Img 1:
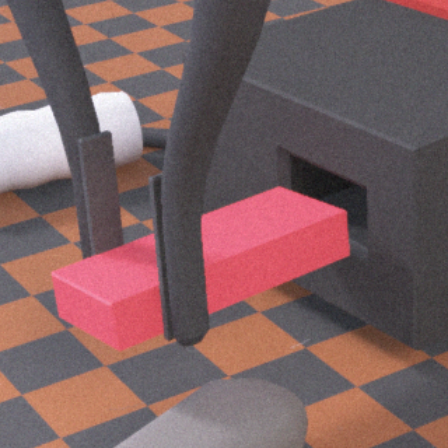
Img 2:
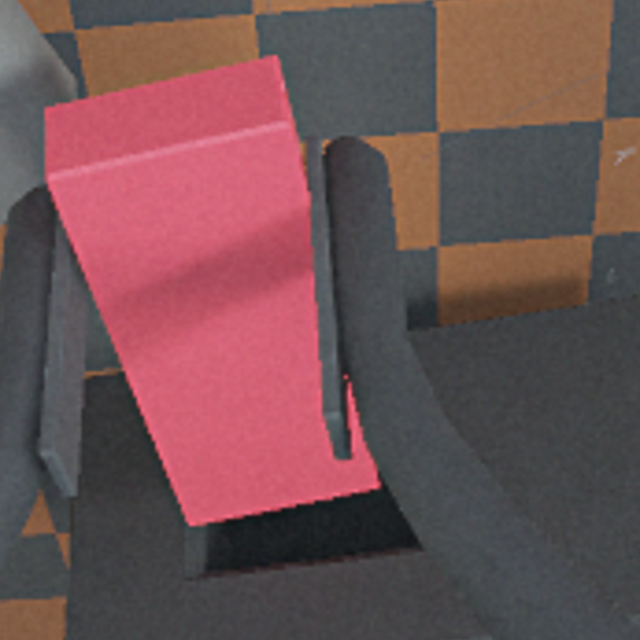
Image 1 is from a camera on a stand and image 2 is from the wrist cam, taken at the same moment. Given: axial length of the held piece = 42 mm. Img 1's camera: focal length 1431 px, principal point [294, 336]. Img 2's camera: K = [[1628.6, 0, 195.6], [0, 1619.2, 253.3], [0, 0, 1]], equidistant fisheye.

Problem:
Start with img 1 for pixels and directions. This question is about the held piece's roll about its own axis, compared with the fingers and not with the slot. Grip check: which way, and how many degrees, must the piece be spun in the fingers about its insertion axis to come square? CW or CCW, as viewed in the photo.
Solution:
CW 5°
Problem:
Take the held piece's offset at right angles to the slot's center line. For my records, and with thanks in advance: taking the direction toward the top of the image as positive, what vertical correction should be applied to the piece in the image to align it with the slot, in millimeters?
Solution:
+2 mm
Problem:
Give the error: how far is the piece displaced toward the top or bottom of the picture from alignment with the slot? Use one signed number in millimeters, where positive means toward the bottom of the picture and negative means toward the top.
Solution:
+2 mm
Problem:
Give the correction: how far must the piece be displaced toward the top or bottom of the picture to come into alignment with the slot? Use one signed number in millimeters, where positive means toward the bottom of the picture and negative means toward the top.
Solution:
-2 mm
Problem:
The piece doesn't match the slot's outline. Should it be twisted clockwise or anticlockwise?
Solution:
clockwise
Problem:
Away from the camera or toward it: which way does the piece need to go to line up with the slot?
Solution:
away
